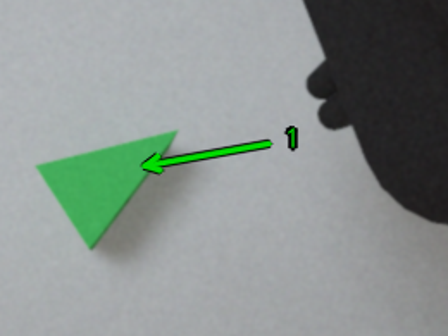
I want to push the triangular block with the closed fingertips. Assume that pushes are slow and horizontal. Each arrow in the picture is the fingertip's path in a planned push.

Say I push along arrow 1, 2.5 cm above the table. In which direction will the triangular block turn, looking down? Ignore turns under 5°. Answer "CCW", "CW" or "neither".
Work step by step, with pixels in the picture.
The push goes from (268, 143) to (145, 165).
In the picture, it goes mostly left.
The center of mass is at (101, 186).
The push's line passes above the center of mass.
Pushing left, above the center of mass, turns it counterclockwise.
Answer: CCW
